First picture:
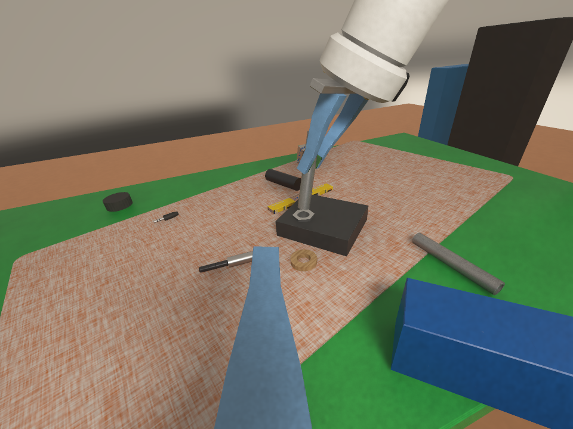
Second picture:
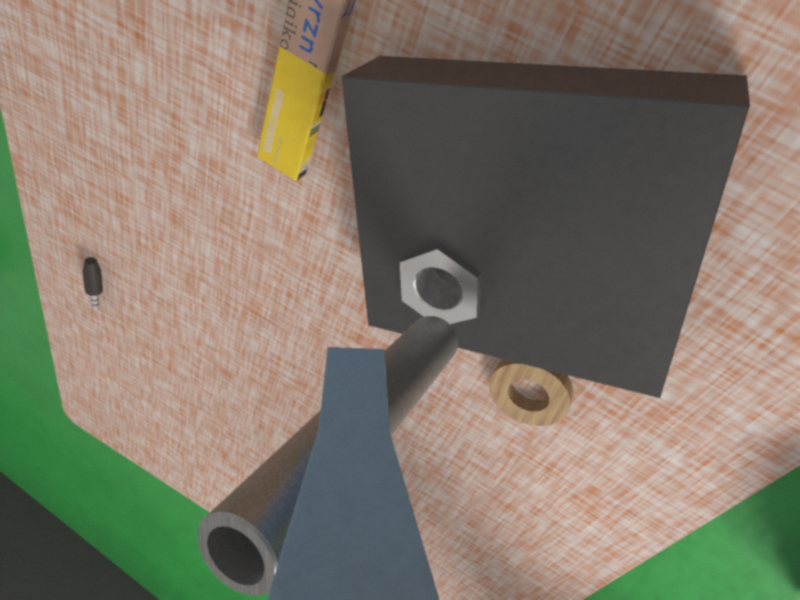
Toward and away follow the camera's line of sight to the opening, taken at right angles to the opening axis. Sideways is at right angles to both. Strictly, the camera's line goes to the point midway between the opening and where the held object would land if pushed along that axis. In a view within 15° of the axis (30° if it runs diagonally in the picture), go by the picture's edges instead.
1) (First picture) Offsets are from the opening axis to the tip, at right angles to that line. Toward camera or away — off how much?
7.7 mm toward the camera.
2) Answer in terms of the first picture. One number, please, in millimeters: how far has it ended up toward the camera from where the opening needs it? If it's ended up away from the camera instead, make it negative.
+7.7 mm
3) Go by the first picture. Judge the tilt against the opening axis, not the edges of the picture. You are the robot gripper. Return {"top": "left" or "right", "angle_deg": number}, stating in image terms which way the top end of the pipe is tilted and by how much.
{"top": "right", "angle_deg": 10}
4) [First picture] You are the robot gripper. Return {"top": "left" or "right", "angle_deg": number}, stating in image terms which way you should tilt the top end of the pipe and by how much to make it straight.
{"top": "left", "angle_deg": 10}
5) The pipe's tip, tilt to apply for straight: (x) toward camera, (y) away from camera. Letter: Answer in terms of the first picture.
y
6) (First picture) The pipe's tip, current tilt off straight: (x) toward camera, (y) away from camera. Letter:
x
